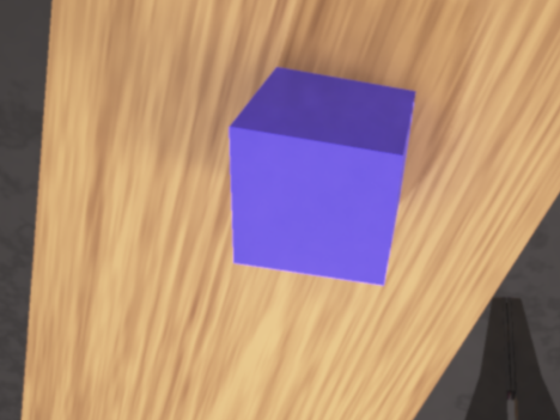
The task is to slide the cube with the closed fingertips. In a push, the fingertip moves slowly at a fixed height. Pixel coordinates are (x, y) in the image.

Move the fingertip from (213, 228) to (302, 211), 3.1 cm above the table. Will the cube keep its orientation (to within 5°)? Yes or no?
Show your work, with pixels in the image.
In the image, it goes mostly right.
The center of mass is at (328, 173).
The push's line passes below the center of mass.
Pushing right, below the center of mass, turns it counterclockwise.
Answer: No
